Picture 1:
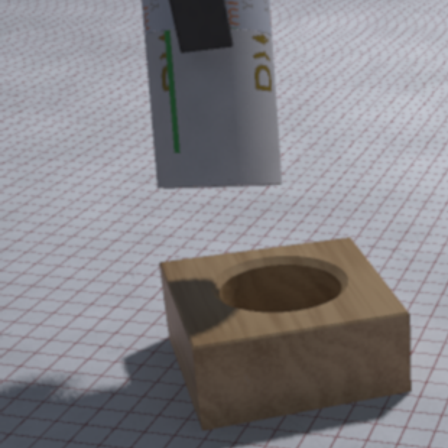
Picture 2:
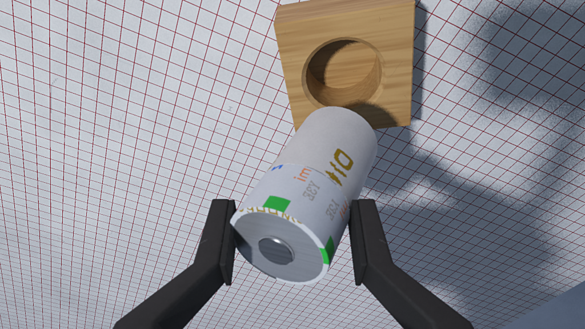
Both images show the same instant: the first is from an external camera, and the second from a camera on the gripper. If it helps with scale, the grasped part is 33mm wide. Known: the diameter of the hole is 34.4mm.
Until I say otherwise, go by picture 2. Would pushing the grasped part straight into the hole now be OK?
Not yet. Swing the grasped part's back end 20 degrees right and 5 degrees away from the camera, pivoting on its tip. Move the grasped part 4.9 mm right and 13.3 mm towards the camera. Then slide it straight in.
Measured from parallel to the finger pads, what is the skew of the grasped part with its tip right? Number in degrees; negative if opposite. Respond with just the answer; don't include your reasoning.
23
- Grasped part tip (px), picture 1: [220, 187]
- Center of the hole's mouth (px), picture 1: [280, 282]
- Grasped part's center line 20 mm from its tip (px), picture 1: [214, 112]
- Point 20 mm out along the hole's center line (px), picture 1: [275, 217]
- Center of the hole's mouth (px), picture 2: [343, 79]
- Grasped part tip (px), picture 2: [338, 141]
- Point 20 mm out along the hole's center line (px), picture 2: [346, 101]
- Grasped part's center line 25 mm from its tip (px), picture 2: [317, 177]
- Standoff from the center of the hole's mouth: 28.6 mm
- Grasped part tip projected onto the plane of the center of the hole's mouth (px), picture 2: [335, 105]
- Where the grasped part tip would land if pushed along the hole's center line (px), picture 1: [230, 282]
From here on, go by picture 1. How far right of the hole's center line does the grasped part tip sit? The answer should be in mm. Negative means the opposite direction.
-14.0
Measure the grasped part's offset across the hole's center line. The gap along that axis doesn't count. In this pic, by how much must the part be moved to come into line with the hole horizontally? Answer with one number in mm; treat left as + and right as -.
-14.0 mm
